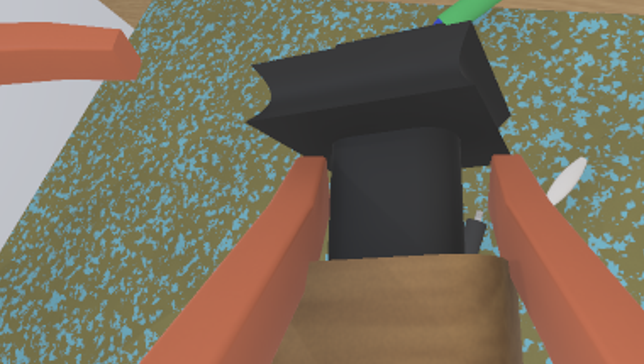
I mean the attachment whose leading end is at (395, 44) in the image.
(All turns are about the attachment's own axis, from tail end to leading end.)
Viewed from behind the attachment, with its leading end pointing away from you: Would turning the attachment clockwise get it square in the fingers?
yes
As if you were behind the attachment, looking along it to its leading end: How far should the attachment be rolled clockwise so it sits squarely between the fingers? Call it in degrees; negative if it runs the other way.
19.2
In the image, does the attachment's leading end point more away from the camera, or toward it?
away
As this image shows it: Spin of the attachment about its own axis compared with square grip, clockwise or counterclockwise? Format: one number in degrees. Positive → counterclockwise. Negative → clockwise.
19.2
